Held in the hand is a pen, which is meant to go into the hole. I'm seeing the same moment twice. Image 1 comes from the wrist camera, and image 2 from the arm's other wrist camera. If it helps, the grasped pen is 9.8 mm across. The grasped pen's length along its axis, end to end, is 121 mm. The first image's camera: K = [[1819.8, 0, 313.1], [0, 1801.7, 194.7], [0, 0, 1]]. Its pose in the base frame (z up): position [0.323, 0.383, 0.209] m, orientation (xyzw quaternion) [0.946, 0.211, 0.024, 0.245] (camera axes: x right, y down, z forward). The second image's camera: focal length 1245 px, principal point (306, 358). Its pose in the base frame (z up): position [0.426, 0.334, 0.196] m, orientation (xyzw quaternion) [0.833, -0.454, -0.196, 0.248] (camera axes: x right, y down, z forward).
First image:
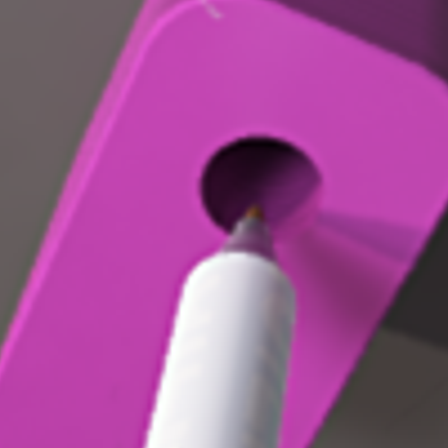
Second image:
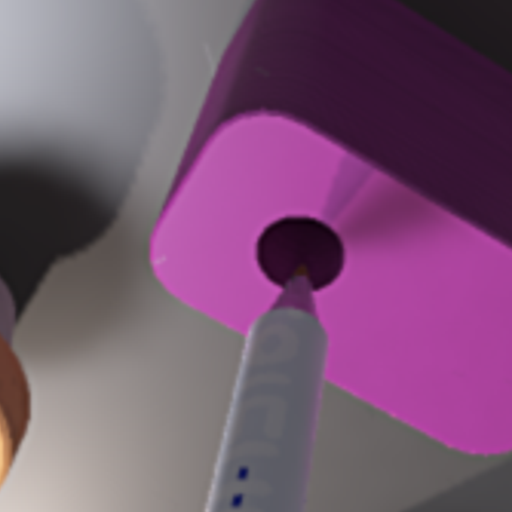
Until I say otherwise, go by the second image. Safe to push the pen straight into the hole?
Yes. It's lined up and straight, so slide it straight in.
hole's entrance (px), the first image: (261, 190)
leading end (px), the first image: (257, 209)
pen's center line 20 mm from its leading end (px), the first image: (236, 322)
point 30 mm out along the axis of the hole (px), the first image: (230, 364)
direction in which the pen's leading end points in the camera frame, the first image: [0.06, -0.47, 0.88]
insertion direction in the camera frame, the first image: [0.06, -0.47, 0.88]
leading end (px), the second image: (302, 267)
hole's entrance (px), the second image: (300, 254)
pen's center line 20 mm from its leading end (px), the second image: (285, 358)
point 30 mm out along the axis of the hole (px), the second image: (272, 394)
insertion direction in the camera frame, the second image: [0.10, -0.59, 0.80]
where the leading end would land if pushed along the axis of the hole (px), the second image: (304, 257)
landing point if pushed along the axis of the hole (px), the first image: (259, 196)
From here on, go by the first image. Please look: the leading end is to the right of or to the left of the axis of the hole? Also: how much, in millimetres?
0.1 mm left
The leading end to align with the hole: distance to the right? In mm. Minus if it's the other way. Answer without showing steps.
+0.1
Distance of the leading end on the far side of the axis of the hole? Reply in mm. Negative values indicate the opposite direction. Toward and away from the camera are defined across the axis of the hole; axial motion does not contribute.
+0.7
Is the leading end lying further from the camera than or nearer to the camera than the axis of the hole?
further
